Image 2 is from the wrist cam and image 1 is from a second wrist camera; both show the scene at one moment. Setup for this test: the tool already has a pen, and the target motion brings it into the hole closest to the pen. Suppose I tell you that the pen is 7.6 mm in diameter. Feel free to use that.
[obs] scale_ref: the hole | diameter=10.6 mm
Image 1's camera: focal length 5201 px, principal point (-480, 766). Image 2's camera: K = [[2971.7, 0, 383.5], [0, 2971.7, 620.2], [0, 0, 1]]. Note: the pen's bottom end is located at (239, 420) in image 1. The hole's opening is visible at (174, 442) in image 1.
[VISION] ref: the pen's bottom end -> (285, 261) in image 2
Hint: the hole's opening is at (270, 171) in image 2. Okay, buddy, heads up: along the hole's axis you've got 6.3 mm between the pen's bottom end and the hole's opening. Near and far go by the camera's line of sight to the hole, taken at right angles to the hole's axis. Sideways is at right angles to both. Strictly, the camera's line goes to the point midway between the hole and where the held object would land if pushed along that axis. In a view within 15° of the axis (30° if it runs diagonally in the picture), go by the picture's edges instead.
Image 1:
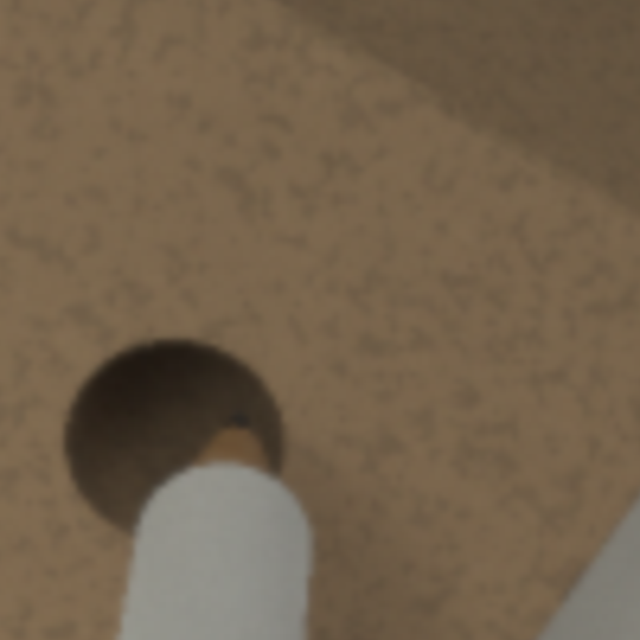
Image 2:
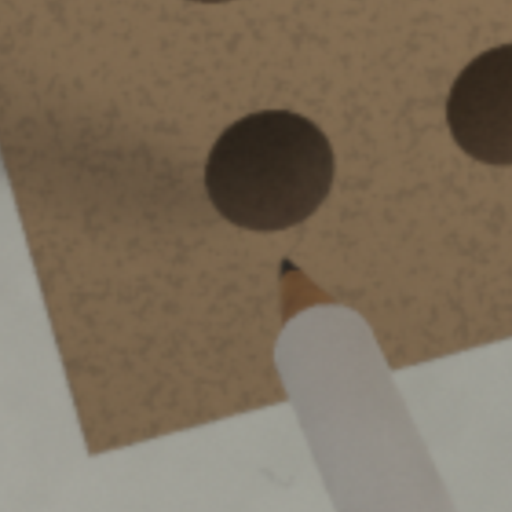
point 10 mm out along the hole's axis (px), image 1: (161, 520)
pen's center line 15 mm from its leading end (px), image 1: (223, 542)
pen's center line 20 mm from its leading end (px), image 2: (337, 379)
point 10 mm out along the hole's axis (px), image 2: (294, 224)
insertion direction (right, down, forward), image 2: [-0.22, -0.53, 0.82]
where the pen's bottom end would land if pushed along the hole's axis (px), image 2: (270, 228)
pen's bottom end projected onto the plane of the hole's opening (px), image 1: (245, 373)

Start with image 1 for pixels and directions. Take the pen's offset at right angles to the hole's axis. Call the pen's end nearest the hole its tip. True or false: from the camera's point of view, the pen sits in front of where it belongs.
True
